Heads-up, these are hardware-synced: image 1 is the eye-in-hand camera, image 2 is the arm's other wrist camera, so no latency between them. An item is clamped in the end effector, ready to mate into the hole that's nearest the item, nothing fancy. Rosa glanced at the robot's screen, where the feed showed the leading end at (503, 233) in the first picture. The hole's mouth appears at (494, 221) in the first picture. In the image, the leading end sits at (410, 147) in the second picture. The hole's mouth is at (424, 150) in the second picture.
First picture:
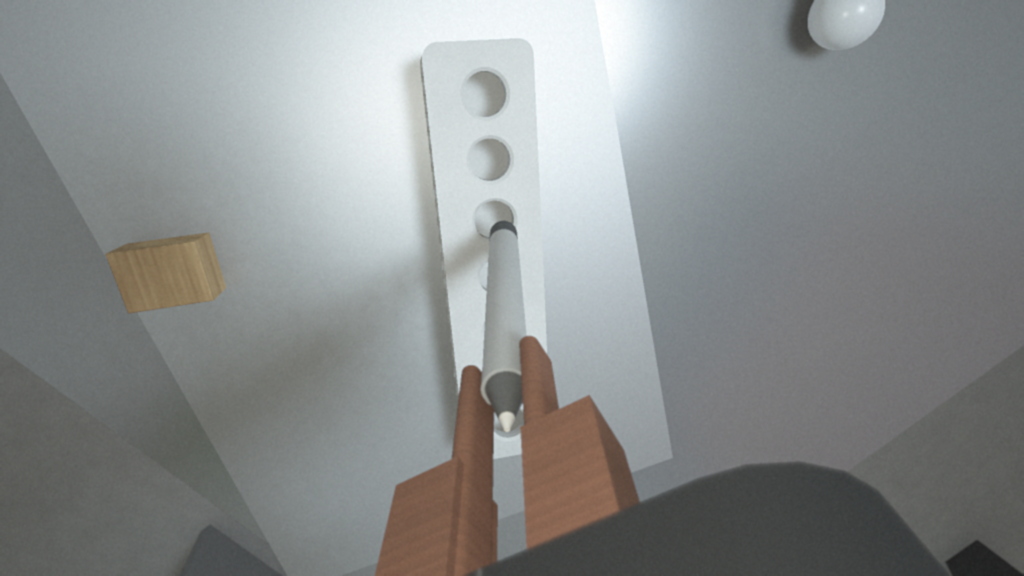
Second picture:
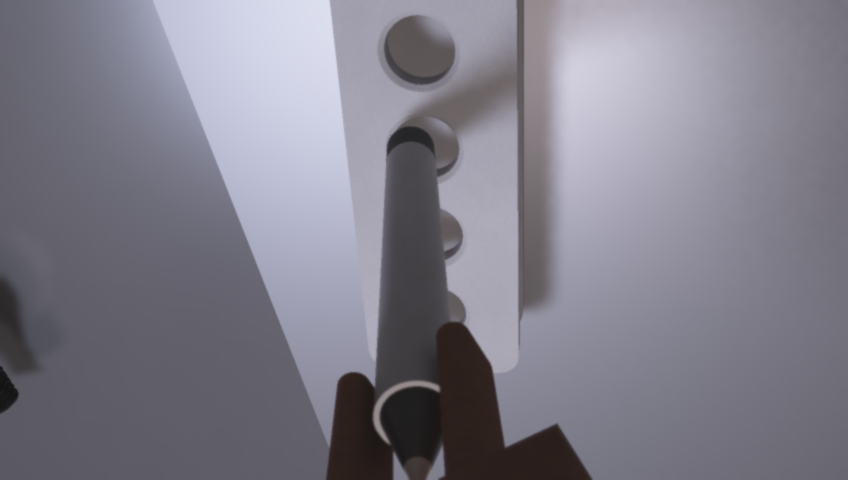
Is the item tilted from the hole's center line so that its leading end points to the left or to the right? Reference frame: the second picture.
Left

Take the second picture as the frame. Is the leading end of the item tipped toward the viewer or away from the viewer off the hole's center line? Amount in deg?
9 deg away

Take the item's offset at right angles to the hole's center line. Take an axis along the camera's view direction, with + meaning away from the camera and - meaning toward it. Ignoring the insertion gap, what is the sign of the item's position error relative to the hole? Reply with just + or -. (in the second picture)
-

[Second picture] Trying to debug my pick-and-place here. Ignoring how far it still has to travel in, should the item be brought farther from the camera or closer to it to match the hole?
Farther
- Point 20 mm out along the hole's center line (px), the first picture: (502, 230)
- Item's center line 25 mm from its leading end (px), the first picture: (503, 253)
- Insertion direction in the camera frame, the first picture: [-0.19, -0.32, 0.93]
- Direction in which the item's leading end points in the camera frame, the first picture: [-0.02, -0.43, 0.90]
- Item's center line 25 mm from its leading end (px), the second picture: (411, 182)
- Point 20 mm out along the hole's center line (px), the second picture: (412, 183)
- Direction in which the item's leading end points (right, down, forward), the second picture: [-0.02, -0.43, 0.90]
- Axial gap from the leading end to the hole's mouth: 7.6 mm
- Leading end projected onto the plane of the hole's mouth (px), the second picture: (415, 136)
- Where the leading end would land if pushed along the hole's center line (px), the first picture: (500, 229)
